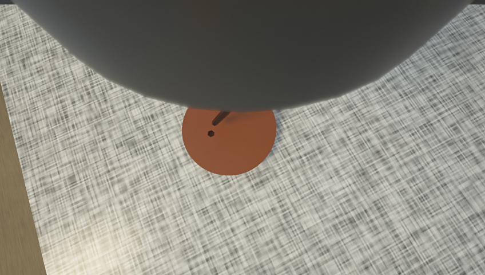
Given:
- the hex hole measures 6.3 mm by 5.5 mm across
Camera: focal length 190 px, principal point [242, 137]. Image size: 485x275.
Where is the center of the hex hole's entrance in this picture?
[211, 133]
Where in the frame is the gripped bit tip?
[214, 123]
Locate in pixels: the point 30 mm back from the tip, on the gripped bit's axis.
[222, 114]
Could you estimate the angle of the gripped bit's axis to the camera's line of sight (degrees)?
15.7°
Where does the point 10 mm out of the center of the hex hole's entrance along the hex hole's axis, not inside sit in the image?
[208, 130]
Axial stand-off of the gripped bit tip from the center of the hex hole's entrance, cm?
Unclear from this far: probably 0.50 to 2.30 cm. A closer look would help.
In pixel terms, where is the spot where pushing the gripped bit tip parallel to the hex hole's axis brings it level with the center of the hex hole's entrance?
[216, 126]
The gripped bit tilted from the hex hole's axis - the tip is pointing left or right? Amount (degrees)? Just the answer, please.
Left, 19.9°
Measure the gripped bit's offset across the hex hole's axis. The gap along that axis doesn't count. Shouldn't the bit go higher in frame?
No
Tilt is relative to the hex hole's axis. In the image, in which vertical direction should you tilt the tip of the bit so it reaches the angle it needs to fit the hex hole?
Down
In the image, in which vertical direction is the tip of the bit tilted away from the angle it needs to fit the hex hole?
Up
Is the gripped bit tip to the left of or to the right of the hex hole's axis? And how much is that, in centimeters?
Right, 0.46 cm
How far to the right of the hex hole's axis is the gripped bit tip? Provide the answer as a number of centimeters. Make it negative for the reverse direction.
0.46
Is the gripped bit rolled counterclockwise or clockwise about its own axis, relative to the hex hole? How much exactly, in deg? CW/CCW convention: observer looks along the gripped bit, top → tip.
Unclear from this view: somewhere between 17.0° clockwise and 23.0° counterclockwise. A closer look or another angle would help.
